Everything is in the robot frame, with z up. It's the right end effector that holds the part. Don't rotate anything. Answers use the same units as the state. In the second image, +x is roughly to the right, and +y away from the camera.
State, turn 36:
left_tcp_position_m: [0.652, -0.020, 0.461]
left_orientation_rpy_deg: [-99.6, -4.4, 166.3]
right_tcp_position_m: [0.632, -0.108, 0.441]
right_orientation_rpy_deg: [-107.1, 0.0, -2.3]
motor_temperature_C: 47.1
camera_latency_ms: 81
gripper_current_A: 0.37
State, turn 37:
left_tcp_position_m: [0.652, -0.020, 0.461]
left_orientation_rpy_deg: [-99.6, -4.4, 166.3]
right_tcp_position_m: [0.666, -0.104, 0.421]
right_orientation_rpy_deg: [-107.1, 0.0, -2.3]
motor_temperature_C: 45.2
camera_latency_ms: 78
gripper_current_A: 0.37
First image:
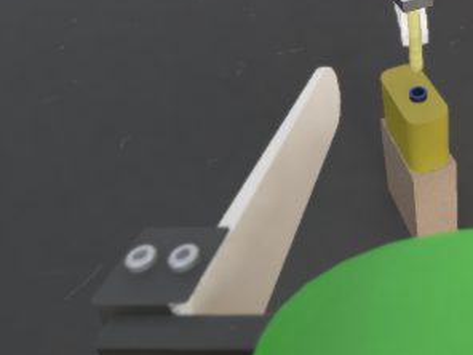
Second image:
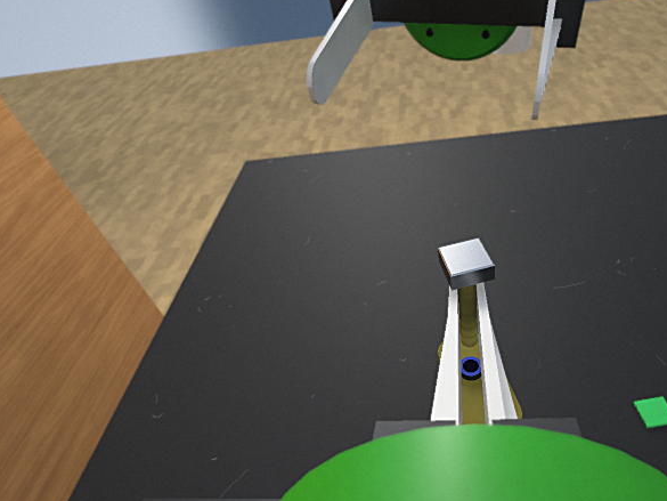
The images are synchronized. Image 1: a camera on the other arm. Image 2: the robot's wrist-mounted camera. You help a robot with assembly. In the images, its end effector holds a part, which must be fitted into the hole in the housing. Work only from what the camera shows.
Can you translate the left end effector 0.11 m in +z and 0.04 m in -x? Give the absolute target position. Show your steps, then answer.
Now at [0.652, -0.020, 0.461]
Move by [-0.040, 0.000, 0.110]
x: 0.652 - 0.040 = 0.612
y: -0.020 + 0.000 = -0.020
z: 0.461 + 0.110 = 0.571
So: [0.612, -0.020, 0.571]
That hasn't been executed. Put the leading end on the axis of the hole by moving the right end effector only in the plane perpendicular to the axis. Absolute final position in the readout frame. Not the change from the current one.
[0.666, -0.104, 0.421]
